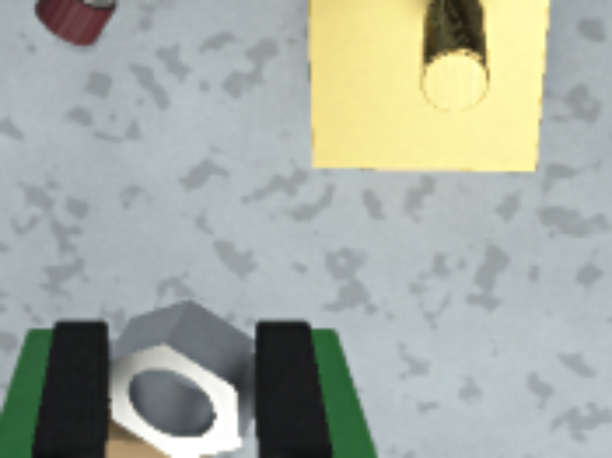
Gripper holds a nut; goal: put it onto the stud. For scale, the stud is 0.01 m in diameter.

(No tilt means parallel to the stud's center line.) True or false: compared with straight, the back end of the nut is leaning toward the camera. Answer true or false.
false
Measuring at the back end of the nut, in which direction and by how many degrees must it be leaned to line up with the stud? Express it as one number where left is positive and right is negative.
-10°
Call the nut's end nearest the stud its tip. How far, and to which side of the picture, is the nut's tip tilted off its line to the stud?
10° to the right
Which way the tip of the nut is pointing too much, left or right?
It points too much to the right.
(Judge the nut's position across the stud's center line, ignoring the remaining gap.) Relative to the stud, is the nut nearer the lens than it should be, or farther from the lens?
Farther
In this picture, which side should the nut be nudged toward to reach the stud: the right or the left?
It should be nudged toward the right.
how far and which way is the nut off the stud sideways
28 mm left
